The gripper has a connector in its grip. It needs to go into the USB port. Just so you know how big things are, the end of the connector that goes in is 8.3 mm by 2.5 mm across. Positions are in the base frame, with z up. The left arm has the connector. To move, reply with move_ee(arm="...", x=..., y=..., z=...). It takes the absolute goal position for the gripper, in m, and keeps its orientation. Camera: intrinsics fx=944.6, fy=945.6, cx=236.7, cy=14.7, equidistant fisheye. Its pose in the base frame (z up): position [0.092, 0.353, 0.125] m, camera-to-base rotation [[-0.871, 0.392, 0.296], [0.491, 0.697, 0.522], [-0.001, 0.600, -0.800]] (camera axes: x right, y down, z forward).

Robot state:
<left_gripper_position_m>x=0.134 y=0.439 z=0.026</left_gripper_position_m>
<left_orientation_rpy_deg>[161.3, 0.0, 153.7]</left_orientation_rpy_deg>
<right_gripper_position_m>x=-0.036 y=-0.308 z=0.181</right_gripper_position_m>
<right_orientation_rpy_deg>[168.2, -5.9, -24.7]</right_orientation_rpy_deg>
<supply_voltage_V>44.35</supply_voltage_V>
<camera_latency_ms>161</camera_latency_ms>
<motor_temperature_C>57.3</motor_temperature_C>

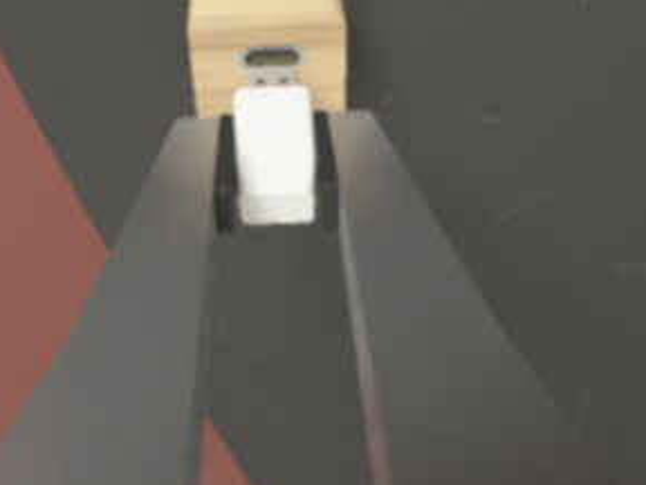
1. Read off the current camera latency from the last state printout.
161 ms
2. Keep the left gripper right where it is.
move_ee(arm="left", x=0.134, y=0.439, z=0.026)
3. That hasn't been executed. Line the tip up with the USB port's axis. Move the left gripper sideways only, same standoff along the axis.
move_ee(arm="left", x=0.134, y=0.439, z=0.026)
